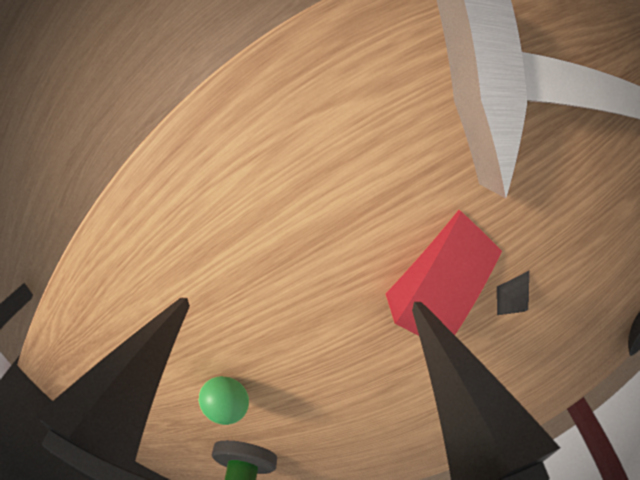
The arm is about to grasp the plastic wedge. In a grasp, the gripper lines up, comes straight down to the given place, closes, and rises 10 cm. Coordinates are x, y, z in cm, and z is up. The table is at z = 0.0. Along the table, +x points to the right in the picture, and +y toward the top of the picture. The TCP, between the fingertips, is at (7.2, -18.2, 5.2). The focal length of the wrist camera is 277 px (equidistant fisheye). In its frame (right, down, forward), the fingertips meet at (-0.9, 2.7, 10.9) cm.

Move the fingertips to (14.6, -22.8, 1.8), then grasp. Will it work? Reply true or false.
false

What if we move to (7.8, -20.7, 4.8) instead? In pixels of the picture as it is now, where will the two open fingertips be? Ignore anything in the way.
(216, 335) and (413, 337)

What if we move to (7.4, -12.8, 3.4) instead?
(186, 166) and (422, 164)

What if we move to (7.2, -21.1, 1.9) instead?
(222, 305) and (388, 308)

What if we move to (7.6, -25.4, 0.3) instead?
(245, 339) and (381, 340)
